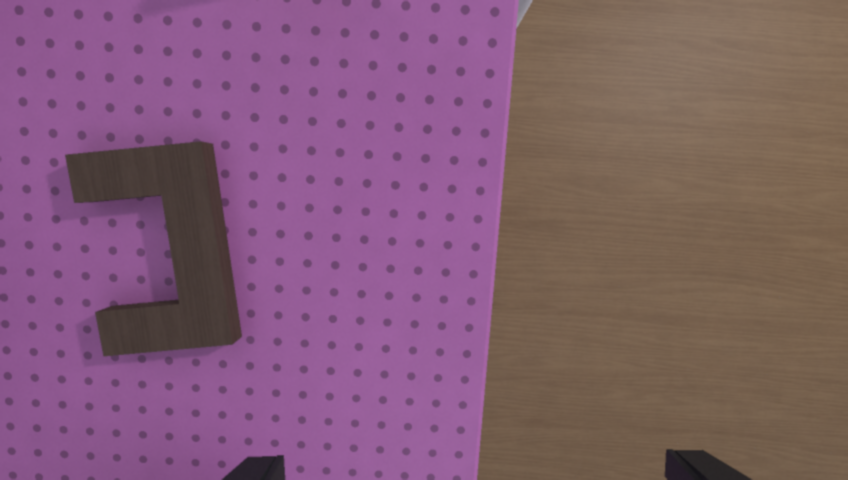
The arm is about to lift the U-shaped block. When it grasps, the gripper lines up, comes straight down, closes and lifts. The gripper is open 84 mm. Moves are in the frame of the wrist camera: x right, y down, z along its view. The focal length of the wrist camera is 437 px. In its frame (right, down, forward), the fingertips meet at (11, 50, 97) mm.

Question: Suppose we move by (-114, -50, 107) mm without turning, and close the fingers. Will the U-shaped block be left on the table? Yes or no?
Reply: No

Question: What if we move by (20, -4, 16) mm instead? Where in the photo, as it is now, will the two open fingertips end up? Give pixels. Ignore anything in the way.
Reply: (384, 421) and (709, 416)

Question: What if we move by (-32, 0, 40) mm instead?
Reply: (222, 401) and (490, 397)

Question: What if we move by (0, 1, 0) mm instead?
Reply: (285, 472) and (664, 466)
